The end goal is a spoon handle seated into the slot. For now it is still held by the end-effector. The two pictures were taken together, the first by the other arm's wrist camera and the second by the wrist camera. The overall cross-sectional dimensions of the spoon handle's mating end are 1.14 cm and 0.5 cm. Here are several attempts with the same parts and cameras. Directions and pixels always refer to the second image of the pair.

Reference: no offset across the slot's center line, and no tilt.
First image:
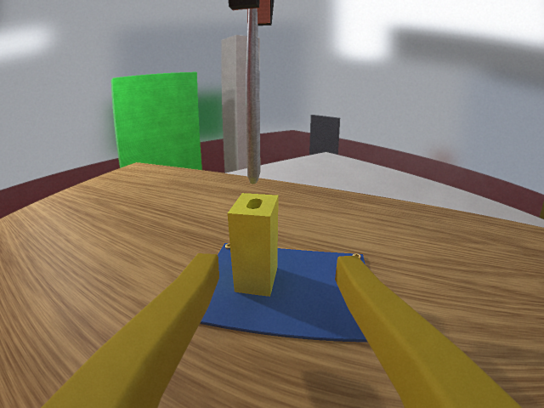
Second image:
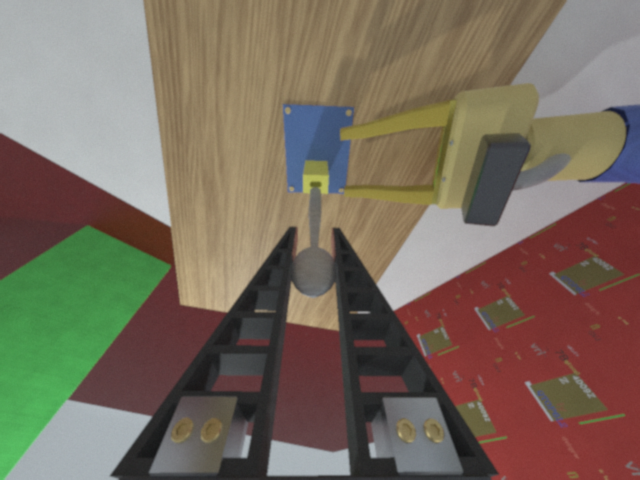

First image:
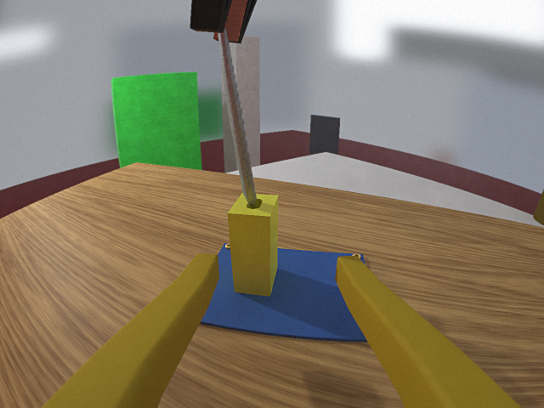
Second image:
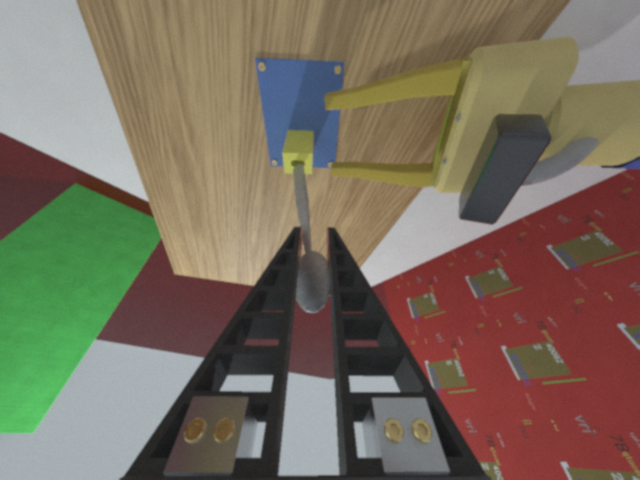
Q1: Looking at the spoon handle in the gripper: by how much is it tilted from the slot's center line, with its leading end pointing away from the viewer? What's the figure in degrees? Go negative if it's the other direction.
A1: -5
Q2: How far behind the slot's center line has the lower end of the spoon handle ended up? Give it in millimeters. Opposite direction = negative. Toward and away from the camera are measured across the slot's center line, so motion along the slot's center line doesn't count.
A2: 1.9
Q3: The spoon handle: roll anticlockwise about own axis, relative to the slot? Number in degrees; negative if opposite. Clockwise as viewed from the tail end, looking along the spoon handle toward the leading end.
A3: 30
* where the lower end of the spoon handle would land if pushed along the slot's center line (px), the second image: [298, 165]
